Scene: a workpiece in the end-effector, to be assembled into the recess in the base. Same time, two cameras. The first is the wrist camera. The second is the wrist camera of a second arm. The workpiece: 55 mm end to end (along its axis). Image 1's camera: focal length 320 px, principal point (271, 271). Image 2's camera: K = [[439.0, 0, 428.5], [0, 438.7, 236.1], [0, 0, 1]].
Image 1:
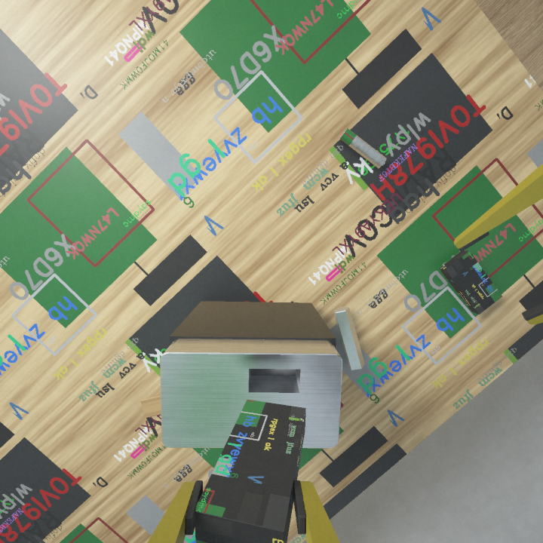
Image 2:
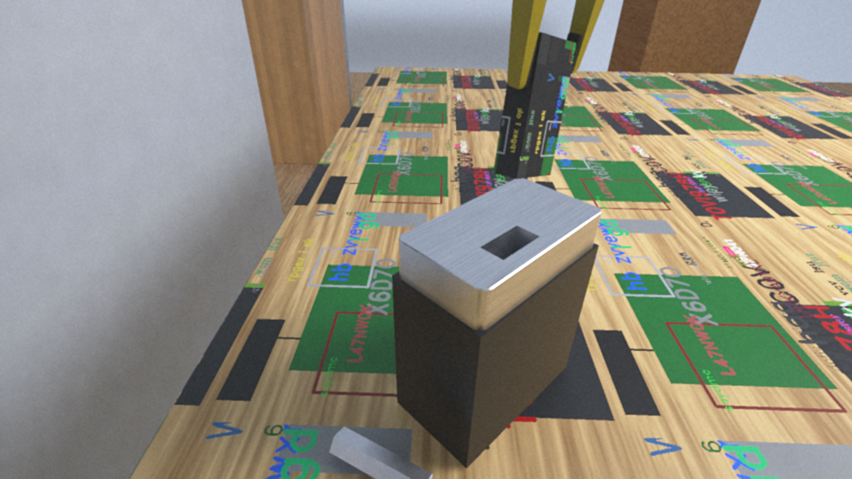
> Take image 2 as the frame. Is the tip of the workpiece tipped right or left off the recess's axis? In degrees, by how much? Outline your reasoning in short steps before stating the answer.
Tip at (522, 174)
50 mm back along its center line: (544, 50)
If it were straight, that would be at (540, 51)
The difference has a component of 4.8 px right
At about 2.66 px/mm, that's 4.8 / 2.66 = 1.8 mm
Its rear end leans asin(1.8 / 50) = 2° that way, so its tip points left
=> Left, 2 degrees
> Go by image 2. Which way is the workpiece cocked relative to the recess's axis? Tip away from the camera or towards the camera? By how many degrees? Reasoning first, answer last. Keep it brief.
If it were straight, the workpiece would be seen about 66° from end-on
It's seen about 81° from end-on
Its rear end leans 81 - 66 = 15° away from the camera, so its tip points towards the camera
=> Towards, 15 degrees
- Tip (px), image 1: (275, 415)
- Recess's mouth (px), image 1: (274, 380)
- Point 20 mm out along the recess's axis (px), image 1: (275, 399)
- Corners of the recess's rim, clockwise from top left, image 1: (248, 368), (300, 369), (299, 392), (248, 392)
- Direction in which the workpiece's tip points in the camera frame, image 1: [0.21, -0.22, 0.95]
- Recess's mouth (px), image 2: (510, 241)
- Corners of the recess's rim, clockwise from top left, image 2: (479, 247), (516, 225), (540, 236), (503, 260)
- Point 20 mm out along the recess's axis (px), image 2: (515, 205)
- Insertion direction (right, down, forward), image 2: [-0.01, 0.84, 0.55]
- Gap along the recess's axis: 35.4 mm
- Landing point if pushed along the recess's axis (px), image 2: (512, 242)
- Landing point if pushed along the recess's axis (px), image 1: (273, 379)
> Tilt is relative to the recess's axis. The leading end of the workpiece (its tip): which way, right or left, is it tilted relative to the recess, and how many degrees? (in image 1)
Right, 14°
